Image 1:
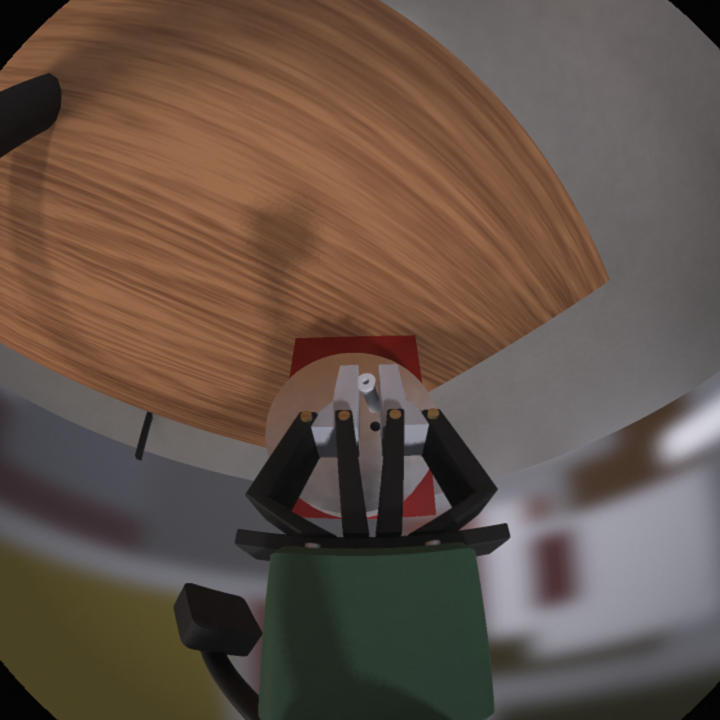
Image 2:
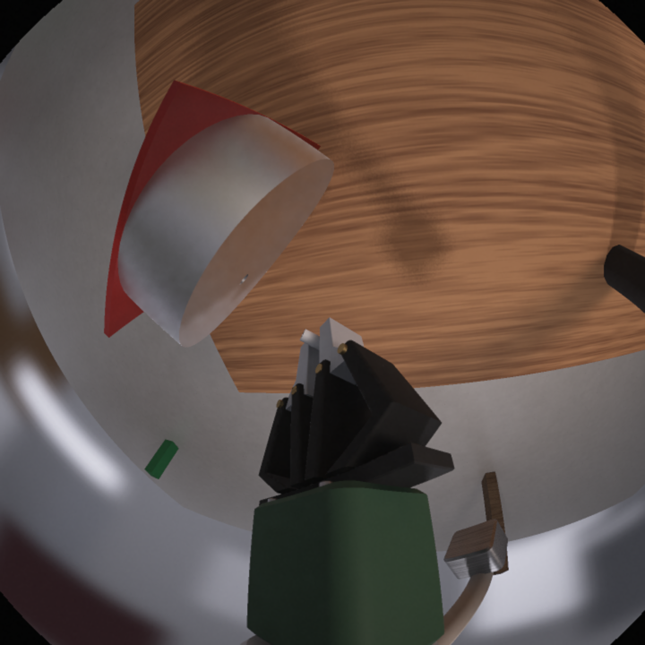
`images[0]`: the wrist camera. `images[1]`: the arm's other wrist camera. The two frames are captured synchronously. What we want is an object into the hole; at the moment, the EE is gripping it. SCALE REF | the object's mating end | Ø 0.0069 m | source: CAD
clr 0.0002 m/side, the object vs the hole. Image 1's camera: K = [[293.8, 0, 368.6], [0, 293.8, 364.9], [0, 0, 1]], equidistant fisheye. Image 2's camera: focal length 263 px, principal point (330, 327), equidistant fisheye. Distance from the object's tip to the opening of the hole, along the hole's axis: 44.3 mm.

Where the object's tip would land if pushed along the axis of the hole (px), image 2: (238, 283)
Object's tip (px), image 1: (375, 407)
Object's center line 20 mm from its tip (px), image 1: (367, 386)
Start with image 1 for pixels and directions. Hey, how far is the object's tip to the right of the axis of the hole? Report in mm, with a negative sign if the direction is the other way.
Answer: -0.4
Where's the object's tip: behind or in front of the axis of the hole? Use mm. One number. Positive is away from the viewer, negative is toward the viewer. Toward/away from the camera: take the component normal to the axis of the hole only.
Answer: -7.4
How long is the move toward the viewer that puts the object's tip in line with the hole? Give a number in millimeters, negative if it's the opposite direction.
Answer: -7.4
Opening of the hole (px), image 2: (244, 279)
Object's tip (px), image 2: (302, 334)
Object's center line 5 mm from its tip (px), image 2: (310, 338)
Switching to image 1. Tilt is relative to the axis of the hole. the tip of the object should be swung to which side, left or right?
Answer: left
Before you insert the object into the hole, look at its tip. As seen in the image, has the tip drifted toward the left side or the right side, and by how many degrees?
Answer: The right side, 11 degrees
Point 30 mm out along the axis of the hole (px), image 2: (285, 312)
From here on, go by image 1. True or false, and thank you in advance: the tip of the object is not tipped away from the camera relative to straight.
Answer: True
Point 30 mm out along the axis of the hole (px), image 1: (375, 406)
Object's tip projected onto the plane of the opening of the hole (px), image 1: (374, 436)
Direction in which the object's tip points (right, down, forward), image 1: [0.20, 0.61, 0.77]
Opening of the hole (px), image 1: (375, 426)
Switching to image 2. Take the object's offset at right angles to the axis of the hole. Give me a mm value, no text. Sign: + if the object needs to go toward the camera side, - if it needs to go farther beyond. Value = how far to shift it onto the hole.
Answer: -6.4
